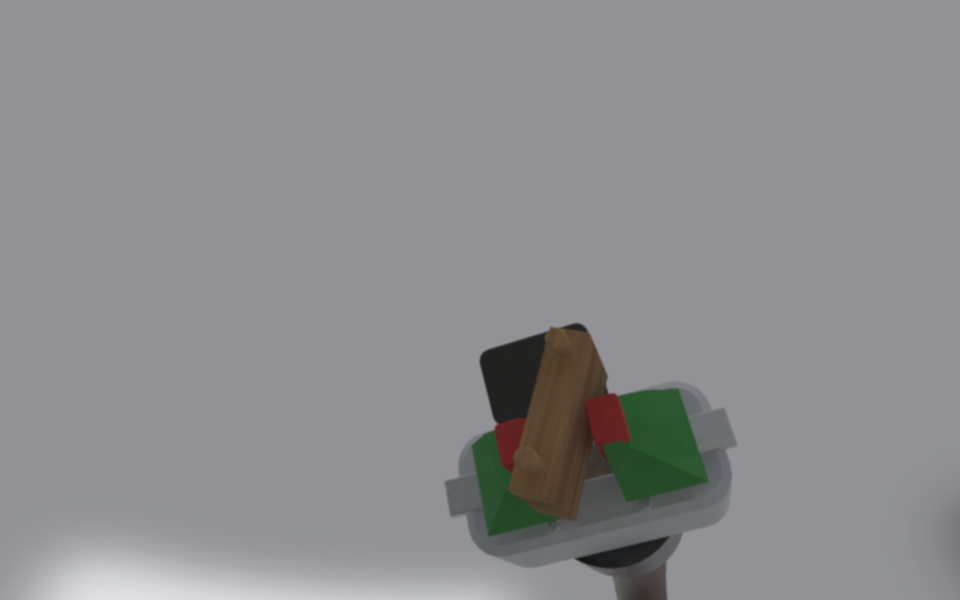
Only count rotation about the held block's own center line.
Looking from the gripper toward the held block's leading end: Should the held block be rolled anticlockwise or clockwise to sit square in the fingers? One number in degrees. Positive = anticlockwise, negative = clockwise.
-27
